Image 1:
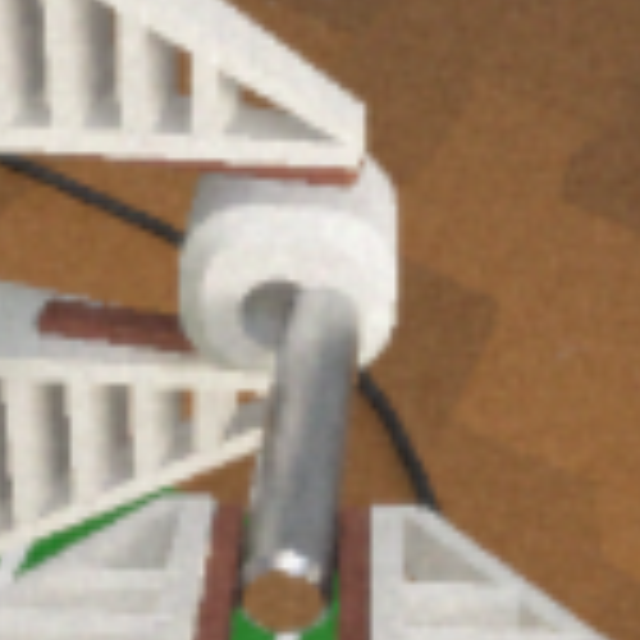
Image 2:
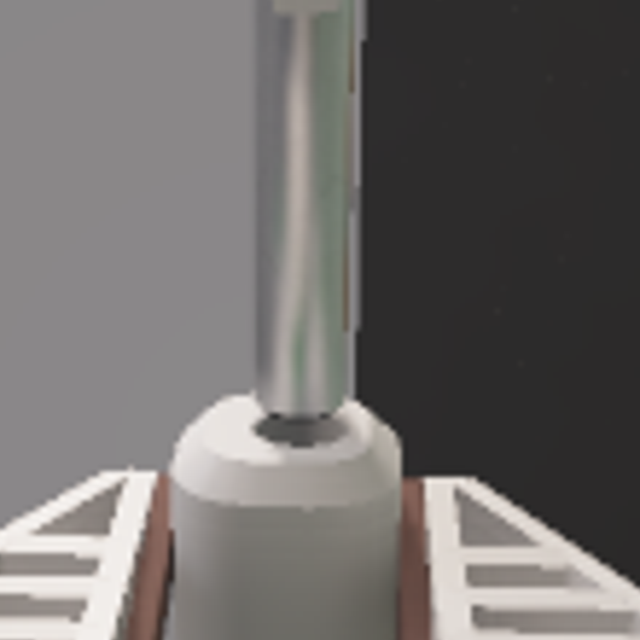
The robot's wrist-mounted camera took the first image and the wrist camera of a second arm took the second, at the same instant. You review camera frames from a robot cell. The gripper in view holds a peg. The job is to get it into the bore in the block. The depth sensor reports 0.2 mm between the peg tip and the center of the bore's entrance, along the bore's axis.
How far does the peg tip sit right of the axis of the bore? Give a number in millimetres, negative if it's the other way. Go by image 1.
3.8
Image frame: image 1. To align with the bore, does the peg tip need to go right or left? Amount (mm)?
Left, 3.8 mm
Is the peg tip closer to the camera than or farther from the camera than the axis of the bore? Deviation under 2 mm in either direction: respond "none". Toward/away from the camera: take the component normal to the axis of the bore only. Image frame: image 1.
none
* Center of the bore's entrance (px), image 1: (279, 315)
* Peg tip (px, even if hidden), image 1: (323, 317)
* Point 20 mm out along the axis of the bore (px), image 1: (266, 441)
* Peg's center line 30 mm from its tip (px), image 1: (294, 518)
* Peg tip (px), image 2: (299, 408)
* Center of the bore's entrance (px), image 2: (300, 429)
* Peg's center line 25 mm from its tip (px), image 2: (303, 75)
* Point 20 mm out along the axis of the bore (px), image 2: (304, 158)
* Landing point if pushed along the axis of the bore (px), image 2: (299, 411)
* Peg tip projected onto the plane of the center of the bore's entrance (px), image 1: (323, 316)
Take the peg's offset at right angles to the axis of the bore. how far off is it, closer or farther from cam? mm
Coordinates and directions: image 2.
farther, 3.8 mm
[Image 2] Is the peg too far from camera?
Yes
